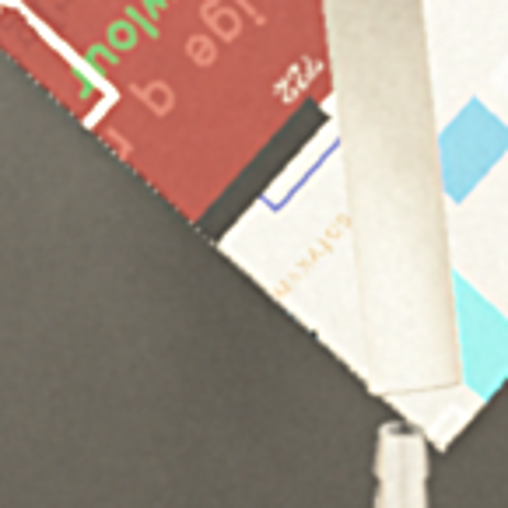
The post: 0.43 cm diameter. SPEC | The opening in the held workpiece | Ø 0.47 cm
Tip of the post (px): (402,429)
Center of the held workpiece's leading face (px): (417,389)
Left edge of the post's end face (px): (379,429)
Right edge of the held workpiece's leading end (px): (463,384)
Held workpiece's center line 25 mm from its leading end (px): (377,34)
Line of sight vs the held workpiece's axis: 86°
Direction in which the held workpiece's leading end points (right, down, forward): [0.12, 0.97, 0.21]
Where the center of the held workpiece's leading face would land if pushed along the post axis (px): (416,412)
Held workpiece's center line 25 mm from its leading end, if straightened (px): (419,32)

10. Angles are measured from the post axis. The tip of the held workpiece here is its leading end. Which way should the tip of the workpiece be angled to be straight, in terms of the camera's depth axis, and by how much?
Away from the camera, 16°

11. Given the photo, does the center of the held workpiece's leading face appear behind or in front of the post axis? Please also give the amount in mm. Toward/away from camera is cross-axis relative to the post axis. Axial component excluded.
Behind, 4 mm

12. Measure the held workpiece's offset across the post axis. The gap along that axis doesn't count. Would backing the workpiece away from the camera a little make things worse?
Yes

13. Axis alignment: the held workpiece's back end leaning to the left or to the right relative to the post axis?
Left

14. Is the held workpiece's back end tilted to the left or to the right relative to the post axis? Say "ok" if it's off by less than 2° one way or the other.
Left
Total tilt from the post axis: 17°
